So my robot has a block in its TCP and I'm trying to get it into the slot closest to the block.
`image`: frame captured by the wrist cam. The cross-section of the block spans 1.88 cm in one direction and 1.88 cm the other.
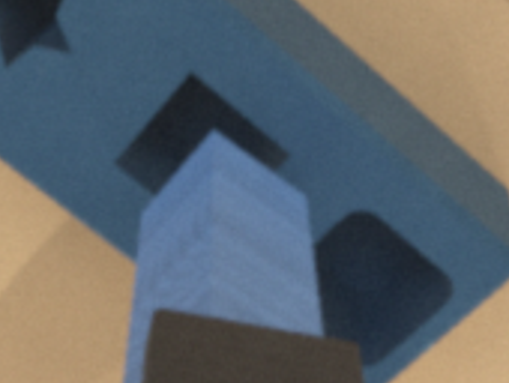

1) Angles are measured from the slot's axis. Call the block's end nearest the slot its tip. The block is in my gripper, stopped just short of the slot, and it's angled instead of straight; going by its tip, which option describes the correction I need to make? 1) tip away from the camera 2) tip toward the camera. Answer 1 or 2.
1
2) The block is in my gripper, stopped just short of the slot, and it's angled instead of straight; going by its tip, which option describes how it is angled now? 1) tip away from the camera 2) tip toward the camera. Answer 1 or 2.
2
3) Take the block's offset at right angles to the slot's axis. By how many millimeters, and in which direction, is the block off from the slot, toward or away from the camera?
4.6 mm away from the camera
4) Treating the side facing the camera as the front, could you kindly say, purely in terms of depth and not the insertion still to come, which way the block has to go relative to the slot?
Toward the front
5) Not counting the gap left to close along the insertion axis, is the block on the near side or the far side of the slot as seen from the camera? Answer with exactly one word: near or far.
far
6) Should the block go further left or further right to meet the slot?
left
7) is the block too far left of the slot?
no
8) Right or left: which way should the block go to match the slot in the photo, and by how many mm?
Left, 5.6 mm
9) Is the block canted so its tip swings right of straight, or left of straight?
Left
